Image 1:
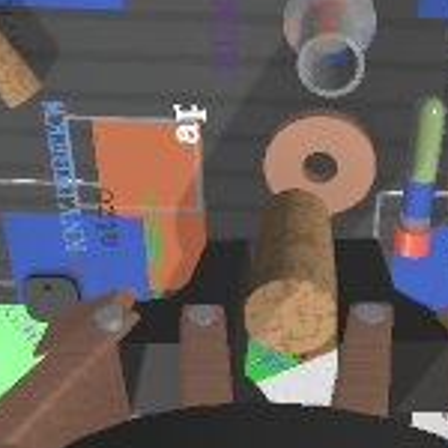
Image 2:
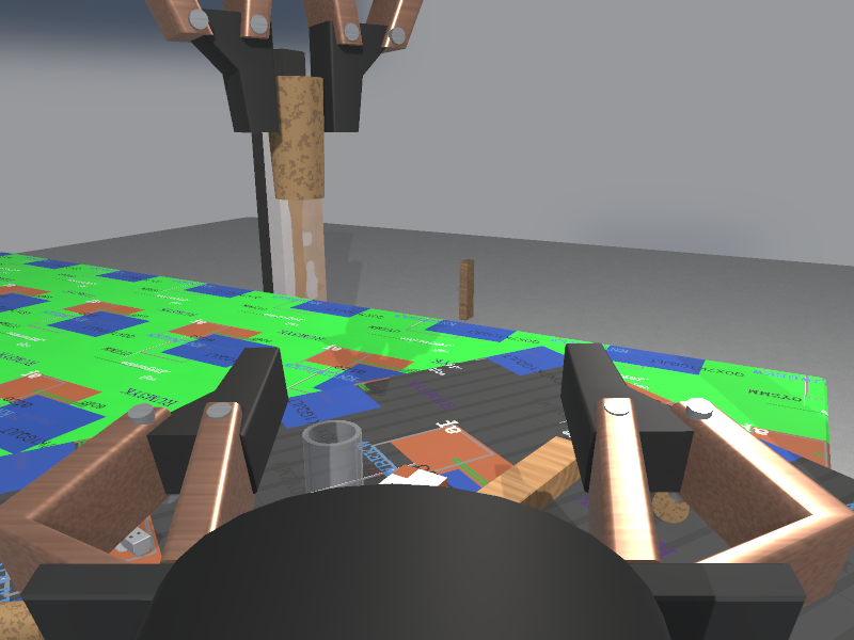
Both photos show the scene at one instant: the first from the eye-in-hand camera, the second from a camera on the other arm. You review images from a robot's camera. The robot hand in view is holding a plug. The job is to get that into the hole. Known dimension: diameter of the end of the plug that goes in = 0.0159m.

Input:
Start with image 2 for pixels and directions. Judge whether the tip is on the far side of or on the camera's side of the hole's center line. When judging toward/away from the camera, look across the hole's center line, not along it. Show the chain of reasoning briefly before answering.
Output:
Image 2: tip at (300, 197), hole at (332, 432)
Image 1: tip at (295, 218), hole at (331, 65)
Let g be the gap along the axis, d the offset away from image 2's camera, and s the offset to the right in image 2
s ≈ -6.2 mm
In image 2 it looks 70.2 mm out along the axis: 0.9 g + 0.43 d + 0.01 s = 70.2
In image 1 it looks 32.0 mm out along the axis: 0.35 g - 0.86 d + 0.38 s = 32.0
Solving: g = 81.3 mm, d = -6.8 mm
Answer: Camera's side
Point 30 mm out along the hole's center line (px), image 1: (332, 104)
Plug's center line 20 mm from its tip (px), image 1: (293, 272)
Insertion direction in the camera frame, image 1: [0.02, -0.51, 0.86]
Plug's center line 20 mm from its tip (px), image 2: (296, 128)
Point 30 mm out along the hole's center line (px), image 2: (328, 350)
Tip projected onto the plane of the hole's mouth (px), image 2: (314, 443)
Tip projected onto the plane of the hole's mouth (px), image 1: (303, 79)

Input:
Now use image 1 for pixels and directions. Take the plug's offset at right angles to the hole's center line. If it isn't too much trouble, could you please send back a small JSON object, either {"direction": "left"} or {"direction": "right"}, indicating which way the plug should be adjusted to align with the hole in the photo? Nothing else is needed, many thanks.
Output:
{"direction": "right"}

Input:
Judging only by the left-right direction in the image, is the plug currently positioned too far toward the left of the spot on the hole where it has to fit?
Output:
Yes
